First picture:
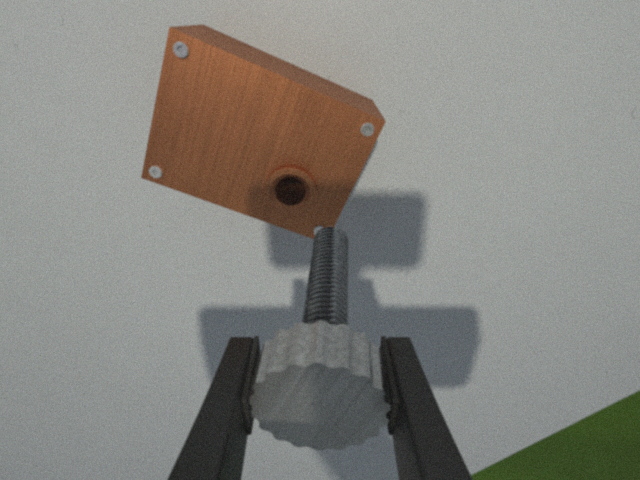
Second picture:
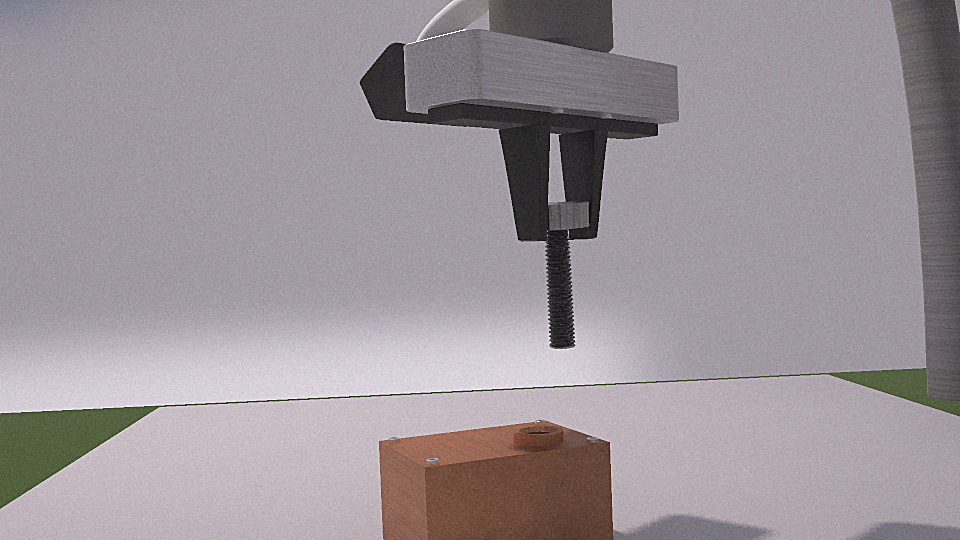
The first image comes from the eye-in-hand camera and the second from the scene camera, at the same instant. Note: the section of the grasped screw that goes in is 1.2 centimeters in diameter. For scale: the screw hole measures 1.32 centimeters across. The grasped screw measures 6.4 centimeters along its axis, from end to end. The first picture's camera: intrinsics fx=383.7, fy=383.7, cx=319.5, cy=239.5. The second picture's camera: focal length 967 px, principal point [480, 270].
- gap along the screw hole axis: 35.1 mm
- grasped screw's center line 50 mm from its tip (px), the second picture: [557, 235]
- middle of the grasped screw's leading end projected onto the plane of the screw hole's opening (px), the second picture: [565, 424]
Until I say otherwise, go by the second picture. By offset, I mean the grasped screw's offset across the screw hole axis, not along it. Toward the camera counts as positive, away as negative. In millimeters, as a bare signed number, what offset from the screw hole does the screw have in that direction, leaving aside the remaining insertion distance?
-11.1
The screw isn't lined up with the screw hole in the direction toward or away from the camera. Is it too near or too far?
Too far
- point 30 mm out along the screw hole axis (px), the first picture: [284, 227]
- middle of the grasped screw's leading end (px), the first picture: [330, 240]
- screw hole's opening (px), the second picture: [538, 430]
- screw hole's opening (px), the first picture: [290, 193]
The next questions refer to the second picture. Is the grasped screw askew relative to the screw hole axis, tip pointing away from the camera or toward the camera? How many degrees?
away, 4 degrees
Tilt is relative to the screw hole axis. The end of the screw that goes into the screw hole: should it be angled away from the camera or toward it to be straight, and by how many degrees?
Toward the camera, 4°
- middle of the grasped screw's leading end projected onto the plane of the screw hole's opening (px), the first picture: [328, 198]
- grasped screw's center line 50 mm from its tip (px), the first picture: [322, 355]
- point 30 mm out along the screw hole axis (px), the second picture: [535, 362]
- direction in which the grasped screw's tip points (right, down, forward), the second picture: [0.06, 0.99, 0.10]
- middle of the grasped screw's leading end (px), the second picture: [562, 346]
